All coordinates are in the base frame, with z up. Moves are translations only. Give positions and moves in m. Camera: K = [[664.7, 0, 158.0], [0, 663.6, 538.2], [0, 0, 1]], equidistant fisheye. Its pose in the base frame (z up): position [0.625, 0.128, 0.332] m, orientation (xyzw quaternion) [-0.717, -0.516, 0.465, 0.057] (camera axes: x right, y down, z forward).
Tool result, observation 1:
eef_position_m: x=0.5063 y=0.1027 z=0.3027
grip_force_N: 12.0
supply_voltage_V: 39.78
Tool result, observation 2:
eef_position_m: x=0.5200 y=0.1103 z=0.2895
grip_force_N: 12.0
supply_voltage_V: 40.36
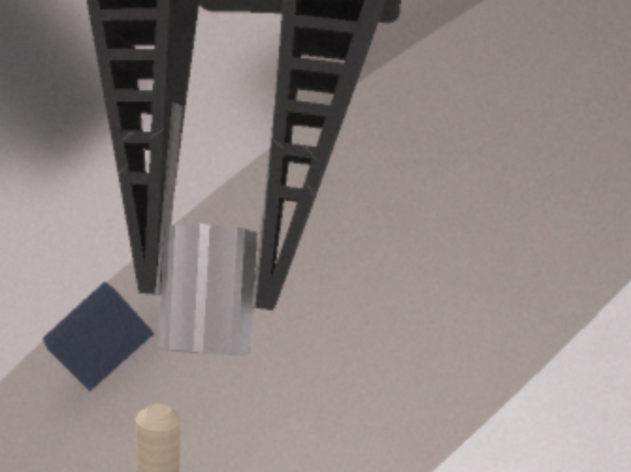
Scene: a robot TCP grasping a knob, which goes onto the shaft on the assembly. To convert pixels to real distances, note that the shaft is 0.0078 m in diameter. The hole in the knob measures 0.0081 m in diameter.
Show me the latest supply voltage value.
40.36 V
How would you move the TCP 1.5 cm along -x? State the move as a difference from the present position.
x=-0.0150 y=0.0000 z=0.0000
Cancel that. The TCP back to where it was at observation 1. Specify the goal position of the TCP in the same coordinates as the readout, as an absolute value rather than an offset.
x=0.5063 y=0.1027 z=0.3027
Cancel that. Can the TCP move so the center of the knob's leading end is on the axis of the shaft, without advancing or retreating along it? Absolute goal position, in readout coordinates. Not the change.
x=0.5239 y=0.1042 z=0.2943
